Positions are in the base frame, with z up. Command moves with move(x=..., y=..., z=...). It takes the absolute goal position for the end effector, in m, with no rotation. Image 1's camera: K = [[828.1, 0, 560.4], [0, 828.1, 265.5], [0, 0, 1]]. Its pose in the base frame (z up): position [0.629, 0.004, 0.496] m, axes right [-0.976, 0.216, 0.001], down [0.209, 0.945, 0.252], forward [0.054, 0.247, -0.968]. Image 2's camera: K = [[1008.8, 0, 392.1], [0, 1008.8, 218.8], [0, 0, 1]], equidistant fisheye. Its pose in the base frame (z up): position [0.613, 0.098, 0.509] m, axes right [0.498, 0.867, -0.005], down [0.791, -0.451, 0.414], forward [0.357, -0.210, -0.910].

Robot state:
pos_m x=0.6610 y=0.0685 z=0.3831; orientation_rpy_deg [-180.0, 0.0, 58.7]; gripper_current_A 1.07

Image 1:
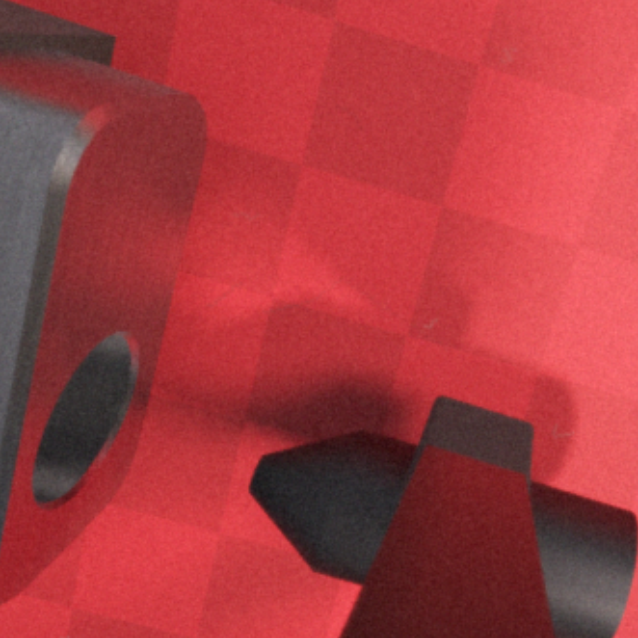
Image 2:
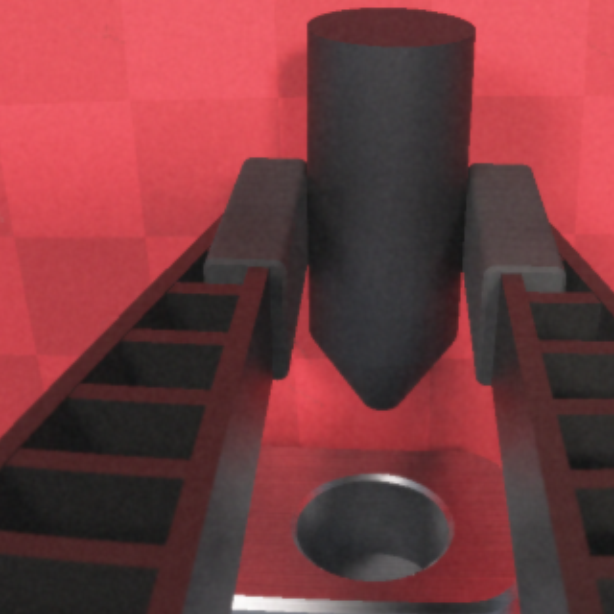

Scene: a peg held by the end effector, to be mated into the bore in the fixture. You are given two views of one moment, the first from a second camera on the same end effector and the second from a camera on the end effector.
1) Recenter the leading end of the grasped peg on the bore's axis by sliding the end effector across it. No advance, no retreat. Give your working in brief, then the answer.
Now at x=0.6610 y=0.0685 z=0.3831
Move by x=-0.0006 y=-0.0009 z=0.0003
x: 0.6610 - 0.0006 = 0.6604
y: 0.0685 - 0.0009 = 0.0676
z: 0.3831 + 0.0003 = 0.3834
=> move(x=0.6604, y=0.0676, z=0.3834)
